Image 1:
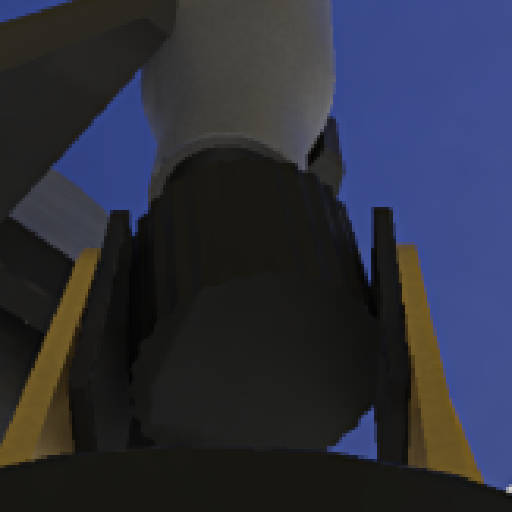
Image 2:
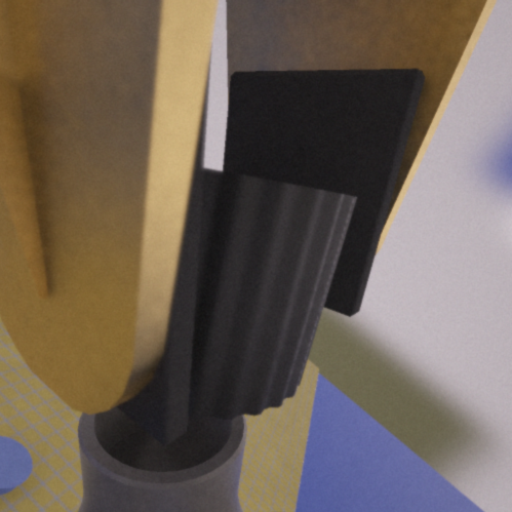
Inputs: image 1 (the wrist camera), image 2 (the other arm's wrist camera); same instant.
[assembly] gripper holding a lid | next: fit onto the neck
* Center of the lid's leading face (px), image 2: (183, 346)
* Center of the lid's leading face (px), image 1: (241, 252)
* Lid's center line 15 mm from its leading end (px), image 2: (208, 204)
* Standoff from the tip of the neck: 9 mm
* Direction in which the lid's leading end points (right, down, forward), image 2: [-0.18, 0.92, 0.35]
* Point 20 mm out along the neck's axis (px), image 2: (170, 246)
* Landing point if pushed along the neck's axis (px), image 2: (180, 410)
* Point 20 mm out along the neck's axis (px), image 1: (215, 324)
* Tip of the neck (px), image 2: (164, 416)
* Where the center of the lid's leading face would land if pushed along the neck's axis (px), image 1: (245, 203)

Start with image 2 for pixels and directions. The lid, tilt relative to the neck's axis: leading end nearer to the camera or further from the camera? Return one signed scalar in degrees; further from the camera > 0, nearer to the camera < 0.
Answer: -5.5

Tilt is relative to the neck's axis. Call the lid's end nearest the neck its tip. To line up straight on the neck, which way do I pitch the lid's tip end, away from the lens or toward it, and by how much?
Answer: Away from the lens, 5.5°

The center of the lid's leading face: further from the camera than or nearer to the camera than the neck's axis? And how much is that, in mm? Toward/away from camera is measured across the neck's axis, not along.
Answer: Further, 1 mm

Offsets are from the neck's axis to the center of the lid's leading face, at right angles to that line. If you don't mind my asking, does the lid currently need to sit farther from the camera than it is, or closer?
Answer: closer
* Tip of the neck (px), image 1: (227, 201)

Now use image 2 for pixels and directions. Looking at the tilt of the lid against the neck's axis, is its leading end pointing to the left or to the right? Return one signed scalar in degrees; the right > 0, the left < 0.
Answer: -6.3

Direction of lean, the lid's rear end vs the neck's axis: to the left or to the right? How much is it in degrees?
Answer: Right, 6.3°
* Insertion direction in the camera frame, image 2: [-0.07, 0.89, 0.44]
